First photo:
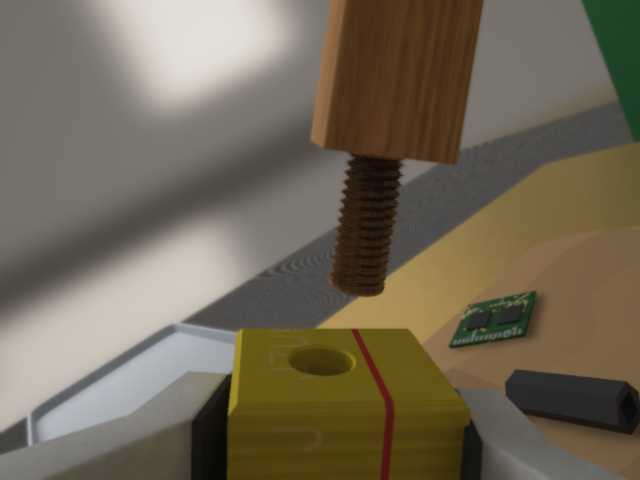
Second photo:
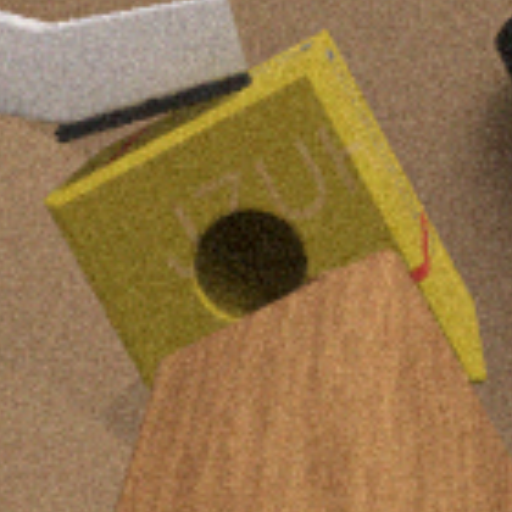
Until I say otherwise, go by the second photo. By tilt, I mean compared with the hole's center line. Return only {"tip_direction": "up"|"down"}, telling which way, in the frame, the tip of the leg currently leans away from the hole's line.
{"tip_direction": "up"}

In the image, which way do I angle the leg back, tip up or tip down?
Tip down

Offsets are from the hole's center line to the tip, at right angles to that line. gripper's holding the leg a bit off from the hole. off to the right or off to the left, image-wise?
to the right

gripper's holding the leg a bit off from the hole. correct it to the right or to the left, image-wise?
to the left

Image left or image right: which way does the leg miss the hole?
Image right

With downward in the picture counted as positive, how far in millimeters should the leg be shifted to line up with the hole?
-2.4 mm

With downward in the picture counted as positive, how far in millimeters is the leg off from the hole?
+2.4 mm
